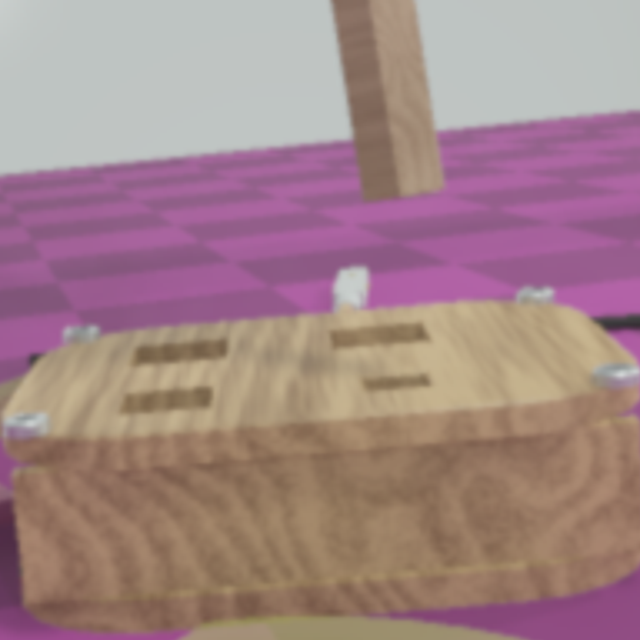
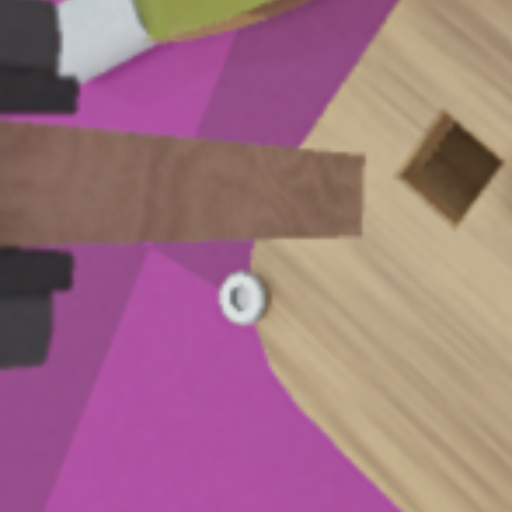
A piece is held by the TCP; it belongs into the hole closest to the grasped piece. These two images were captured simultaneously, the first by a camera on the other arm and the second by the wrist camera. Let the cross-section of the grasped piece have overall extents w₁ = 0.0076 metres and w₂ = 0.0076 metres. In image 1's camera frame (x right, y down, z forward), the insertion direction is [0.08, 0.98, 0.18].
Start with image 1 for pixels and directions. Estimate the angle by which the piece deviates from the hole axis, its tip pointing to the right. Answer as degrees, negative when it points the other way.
5
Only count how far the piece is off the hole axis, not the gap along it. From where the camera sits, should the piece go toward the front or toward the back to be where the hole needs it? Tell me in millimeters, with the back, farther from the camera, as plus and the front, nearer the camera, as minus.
-1.3 mm
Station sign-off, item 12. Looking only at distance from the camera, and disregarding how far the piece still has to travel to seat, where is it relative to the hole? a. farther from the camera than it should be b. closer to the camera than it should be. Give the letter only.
a
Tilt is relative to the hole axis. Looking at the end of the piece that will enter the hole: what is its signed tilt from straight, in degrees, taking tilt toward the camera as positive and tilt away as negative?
5°
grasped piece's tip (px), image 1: [403, 196]
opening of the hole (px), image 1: [396, 380]
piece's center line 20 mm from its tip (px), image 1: [379, 43]
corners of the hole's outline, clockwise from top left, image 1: [361, 376], [425, 370], [432, 385], [365, 391]
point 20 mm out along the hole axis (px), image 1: [385, 231]
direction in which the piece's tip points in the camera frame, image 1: [0.16, 0.98, 0.09]
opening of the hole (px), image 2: [449, 168]
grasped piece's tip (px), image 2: [326, 194]
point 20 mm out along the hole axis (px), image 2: [357, 164]
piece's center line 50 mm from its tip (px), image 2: [23, 183]
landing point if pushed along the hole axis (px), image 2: [441, 196]
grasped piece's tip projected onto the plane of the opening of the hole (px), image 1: [416, 377]
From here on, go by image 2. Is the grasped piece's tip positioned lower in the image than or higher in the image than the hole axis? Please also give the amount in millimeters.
lower, 2.9 mm
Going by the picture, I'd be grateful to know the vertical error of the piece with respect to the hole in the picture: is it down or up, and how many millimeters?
Down, 2.9 mm
